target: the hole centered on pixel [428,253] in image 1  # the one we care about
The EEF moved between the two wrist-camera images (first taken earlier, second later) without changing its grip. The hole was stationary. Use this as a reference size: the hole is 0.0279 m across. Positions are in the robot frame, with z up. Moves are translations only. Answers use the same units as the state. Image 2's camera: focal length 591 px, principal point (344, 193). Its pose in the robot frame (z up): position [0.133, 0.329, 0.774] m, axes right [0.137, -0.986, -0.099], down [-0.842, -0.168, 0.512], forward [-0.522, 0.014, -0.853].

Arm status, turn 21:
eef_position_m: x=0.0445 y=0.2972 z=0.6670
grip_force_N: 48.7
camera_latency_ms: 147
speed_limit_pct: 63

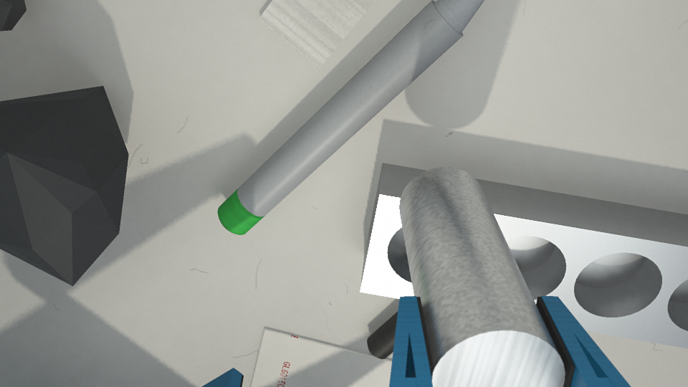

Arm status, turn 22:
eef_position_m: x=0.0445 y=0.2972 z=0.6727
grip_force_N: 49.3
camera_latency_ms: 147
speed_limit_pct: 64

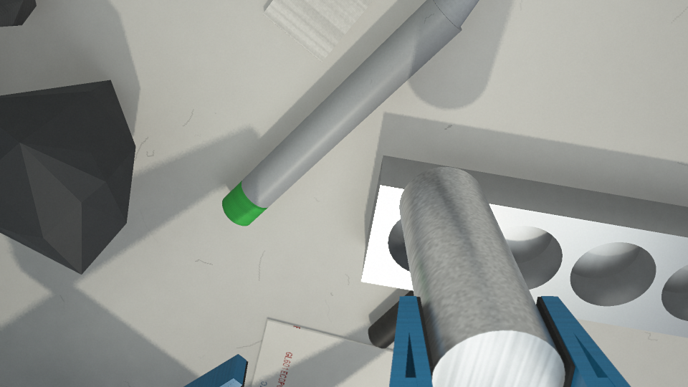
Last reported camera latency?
147 ms
